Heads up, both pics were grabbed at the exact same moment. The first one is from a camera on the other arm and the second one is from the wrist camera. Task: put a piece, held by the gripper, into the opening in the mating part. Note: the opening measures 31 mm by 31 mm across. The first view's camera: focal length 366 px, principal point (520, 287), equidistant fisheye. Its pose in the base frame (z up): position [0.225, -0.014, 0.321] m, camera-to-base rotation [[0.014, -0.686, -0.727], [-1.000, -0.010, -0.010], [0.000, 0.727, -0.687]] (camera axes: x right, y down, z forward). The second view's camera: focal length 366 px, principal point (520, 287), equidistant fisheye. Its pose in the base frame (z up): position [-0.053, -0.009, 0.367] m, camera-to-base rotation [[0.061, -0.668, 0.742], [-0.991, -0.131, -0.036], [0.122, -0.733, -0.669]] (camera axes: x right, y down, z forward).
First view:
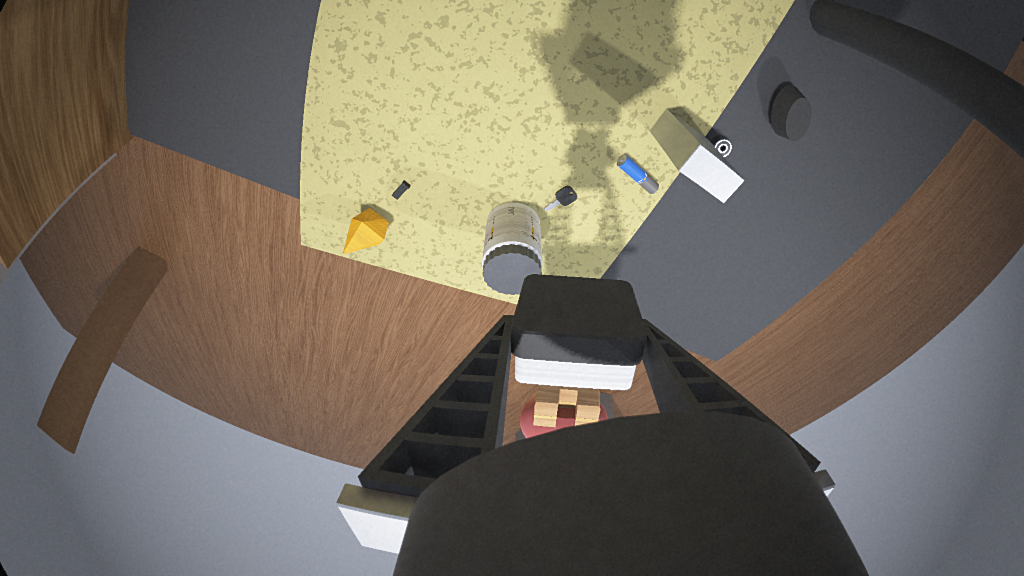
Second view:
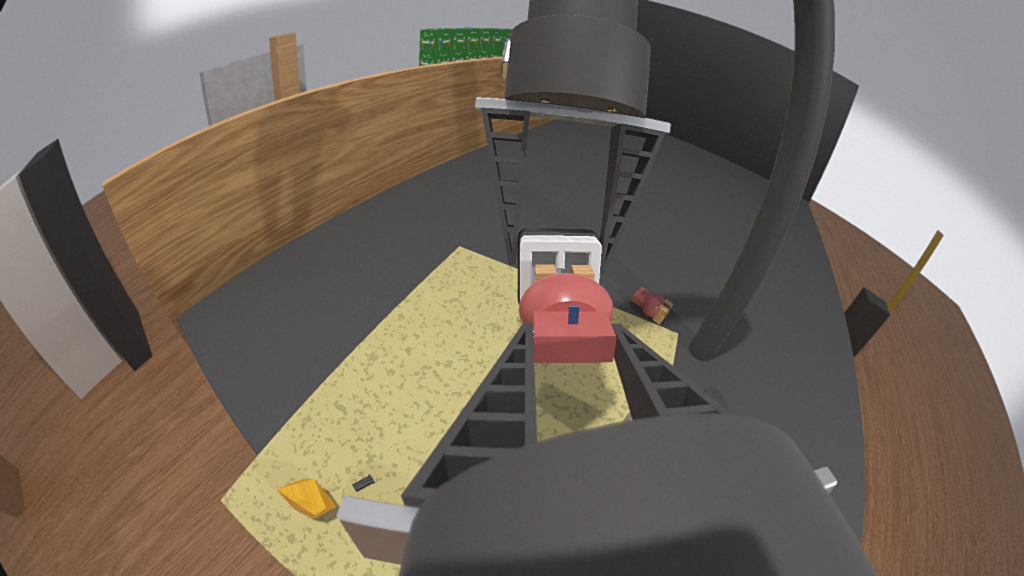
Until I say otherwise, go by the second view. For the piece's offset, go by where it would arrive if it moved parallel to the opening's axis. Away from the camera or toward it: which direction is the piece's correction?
Away from the camera.
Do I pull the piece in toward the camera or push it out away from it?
Push it out away from the camera, 1.3 mm.
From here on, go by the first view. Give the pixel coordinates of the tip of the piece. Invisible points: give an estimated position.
(568, 383)
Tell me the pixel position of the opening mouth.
(573, 352)
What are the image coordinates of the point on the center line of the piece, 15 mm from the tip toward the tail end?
(565, 407)
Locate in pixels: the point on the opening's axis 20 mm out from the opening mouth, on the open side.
(569, 388)
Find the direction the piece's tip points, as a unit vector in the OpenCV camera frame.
[0.02, -0.89, -0.45]
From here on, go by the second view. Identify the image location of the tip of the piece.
(561, 289)
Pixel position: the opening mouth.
(560, 280)
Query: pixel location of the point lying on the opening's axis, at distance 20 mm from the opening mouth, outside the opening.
(563, 294)
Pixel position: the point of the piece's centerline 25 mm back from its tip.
(566, 310)
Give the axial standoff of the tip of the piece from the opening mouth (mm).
16.4
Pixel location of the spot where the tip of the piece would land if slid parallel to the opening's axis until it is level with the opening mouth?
(558, 277)
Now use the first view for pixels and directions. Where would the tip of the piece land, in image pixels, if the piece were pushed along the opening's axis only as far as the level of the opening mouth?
(572, 354)
